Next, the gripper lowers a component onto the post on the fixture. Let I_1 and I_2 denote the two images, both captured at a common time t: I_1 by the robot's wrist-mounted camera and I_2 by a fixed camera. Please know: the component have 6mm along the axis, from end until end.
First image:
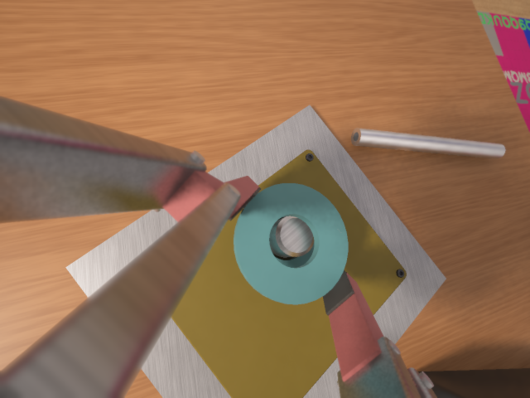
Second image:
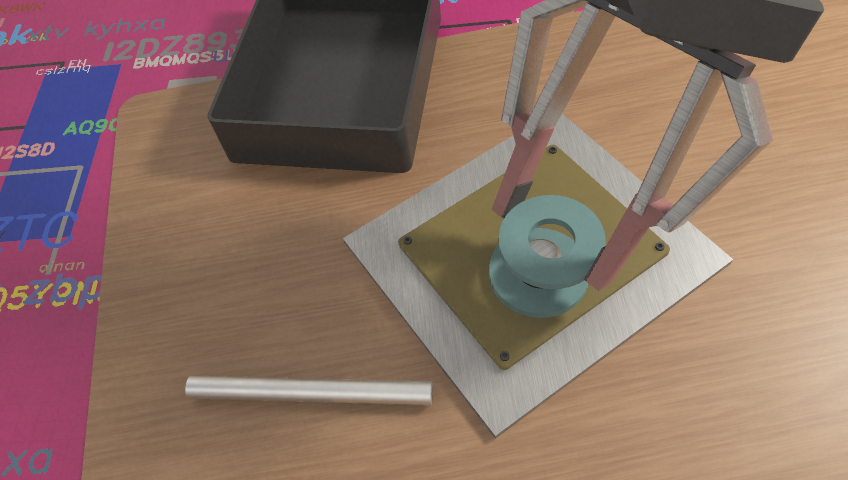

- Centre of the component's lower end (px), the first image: [290, 241]
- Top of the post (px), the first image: [296, 235]
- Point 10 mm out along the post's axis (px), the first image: [304, 233]
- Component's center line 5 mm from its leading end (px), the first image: [294, 240]
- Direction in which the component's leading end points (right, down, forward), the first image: [-0.27, 0.25, 0.93]
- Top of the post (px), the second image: [541, 253]
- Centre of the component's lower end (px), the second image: [551, 243]
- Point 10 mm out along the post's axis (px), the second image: [542, 243]
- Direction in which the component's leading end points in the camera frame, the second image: [0.10, 0.53, 0.84]
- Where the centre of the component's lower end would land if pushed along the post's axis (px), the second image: [550, 247]
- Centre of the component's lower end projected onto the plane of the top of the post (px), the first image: [287, 242]
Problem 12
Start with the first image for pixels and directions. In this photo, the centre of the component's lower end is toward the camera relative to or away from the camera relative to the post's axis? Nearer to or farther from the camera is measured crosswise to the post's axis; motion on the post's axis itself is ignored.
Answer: Toward
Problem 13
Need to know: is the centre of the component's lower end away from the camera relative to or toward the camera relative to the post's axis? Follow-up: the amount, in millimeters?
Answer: Toward, 6 mm
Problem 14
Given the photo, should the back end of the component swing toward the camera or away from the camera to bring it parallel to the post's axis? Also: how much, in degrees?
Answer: Toward, 1 degree
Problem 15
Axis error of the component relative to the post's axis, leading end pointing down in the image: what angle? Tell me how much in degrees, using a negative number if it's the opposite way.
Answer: 1
